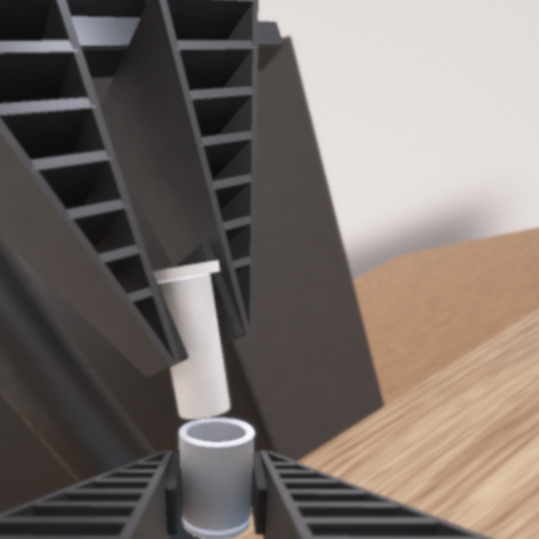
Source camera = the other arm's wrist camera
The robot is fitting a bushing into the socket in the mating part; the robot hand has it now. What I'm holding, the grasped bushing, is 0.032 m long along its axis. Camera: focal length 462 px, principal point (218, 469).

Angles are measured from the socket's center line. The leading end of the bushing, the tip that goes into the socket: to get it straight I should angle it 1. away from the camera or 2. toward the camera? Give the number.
1
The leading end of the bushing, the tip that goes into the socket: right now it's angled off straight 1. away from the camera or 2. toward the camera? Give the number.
2
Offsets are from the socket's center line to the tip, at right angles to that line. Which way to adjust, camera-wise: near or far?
Near.
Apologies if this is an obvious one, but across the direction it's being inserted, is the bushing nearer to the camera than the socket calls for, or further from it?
further
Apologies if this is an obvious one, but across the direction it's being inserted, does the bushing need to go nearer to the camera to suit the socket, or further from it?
nearer
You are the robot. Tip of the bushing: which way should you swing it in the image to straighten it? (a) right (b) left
b
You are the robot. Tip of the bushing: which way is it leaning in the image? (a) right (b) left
a
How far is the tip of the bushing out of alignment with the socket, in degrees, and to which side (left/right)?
9 degrees, right
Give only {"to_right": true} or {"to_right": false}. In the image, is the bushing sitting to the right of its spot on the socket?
{"to_right": false}
